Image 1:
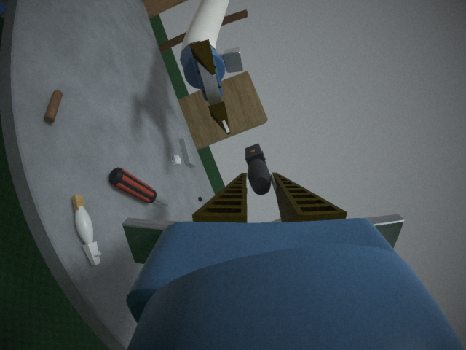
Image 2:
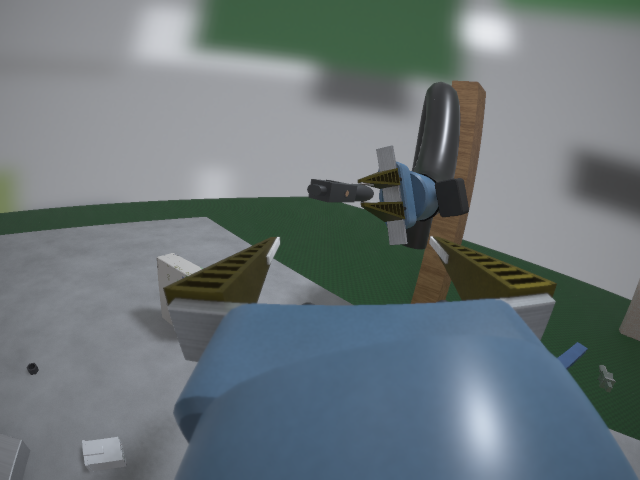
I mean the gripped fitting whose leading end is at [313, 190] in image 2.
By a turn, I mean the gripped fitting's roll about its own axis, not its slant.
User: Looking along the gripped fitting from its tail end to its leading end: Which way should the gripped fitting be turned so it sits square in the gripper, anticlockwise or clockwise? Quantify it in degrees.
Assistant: Clockwise, 21 degrees
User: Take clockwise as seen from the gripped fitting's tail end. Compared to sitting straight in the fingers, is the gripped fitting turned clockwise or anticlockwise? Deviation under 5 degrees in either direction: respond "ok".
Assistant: Anticlockwise
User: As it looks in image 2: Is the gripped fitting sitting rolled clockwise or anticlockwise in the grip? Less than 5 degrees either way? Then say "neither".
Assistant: Clockwise
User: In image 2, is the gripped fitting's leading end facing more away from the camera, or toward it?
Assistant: Toward
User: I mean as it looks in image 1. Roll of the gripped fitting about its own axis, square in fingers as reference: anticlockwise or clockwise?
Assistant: Anticlockwise
